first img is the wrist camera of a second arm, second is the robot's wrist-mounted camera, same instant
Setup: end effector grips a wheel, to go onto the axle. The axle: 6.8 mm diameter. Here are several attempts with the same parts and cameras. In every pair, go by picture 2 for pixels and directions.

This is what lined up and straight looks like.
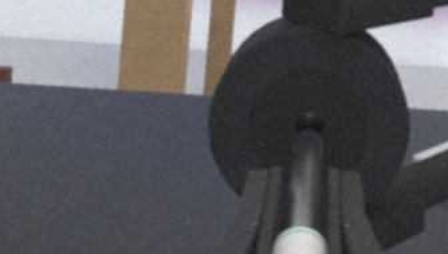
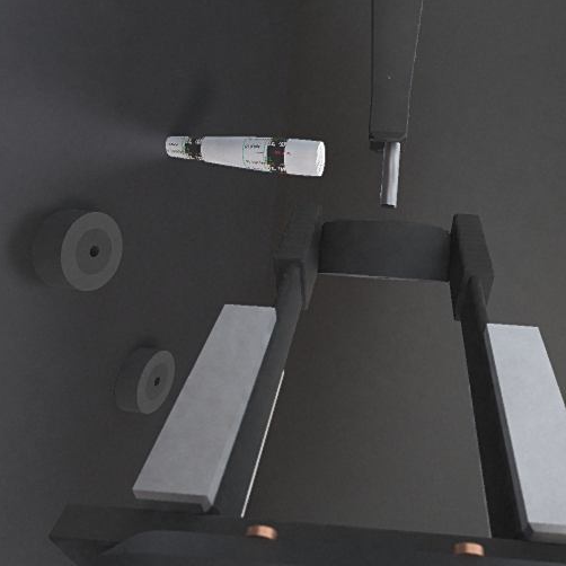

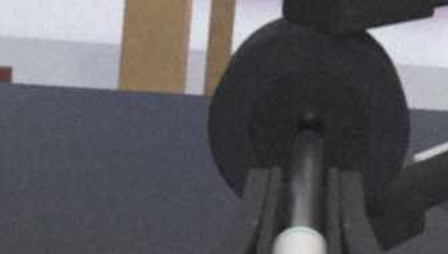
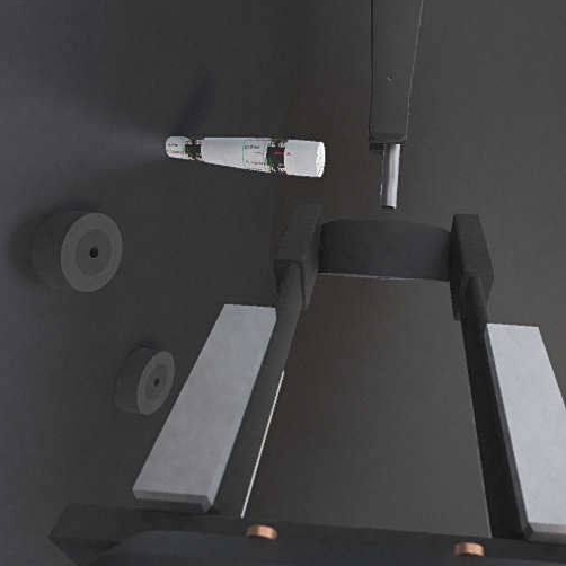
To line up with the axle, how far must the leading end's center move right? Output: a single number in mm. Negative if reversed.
0.0

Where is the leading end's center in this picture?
[386, 229]

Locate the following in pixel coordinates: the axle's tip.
[387, 208]

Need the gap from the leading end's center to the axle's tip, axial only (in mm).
8.7 mm
